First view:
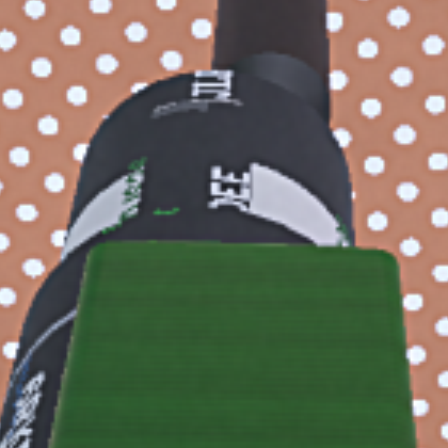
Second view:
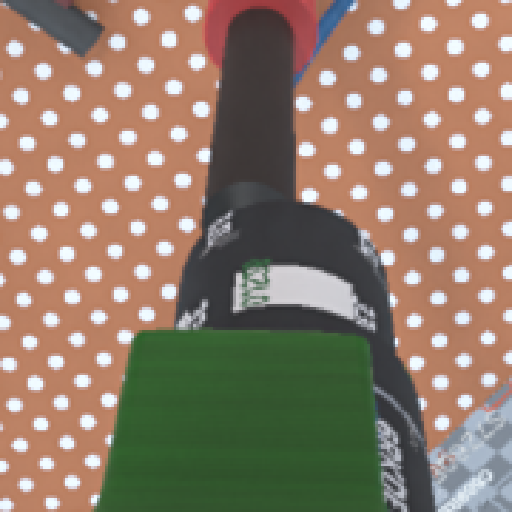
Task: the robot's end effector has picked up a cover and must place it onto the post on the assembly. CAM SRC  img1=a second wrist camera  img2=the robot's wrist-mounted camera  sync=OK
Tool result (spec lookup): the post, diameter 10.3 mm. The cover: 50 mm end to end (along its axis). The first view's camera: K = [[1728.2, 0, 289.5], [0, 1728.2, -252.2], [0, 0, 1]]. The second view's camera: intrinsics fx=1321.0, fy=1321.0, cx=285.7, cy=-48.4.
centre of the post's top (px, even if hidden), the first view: [269, 121]
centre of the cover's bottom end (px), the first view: [215, 191]
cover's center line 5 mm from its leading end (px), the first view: [212, 228]
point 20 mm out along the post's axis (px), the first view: [265, 261]
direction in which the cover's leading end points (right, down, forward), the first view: [0.00, -0.29, 0.96]
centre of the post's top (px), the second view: [247, 234]
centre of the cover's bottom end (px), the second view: [284, 292]
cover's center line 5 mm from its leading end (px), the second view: [283, 320]
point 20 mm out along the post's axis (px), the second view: [241, 340]
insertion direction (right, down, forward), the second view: [0.00, -0.29, 0.96]
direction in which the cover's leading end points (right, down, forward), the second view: [0.00, -0.29, 0.96]
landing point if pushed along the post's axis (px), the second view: [284, 236]
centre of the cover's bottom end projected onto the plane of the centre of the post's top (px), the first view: [221, 118]
